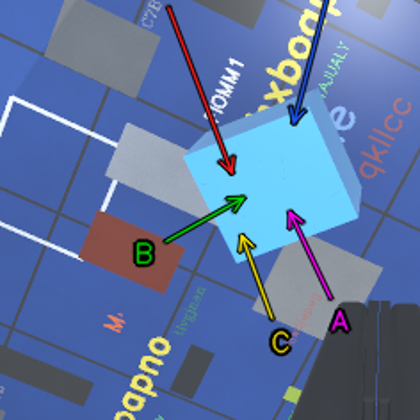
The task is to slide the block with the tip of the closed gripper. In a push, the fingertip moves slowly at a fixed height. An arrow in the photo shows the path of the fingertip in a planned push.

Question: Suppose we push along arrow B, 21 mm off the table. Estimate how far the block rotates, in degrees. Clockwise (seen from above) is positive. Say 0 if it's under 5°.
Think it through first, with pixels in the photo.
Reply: The push goes from (165, 241) to (243, 198).
In the photo, it goes mostly right.
The center of mass is at (278, 173). Projected to the push's height, it's at (275, 180).
The push's line passes through the center of mass.
Pushing right, through the center of mass, slides it with almost no turn.
Answer: 0
